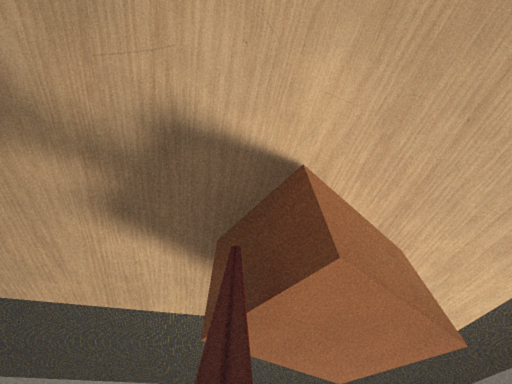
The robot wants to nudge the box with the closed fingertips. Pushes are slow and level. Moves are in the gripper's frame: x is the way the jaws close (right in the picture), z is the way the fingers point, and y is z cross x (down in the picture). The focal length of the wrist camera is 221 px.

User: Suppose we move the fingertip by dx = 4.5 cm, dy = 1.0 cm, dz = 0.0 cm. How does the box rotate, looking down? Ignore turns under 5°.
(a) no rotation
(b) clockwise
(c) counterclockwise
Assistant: b

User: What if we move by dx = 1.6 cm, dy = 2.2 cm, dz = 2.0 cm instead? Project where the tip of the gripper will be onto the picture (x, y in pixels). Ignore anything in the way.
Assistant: (260, 247)

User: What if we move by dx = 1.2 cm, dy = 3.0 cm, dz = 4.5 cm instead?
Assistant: (254, 230)
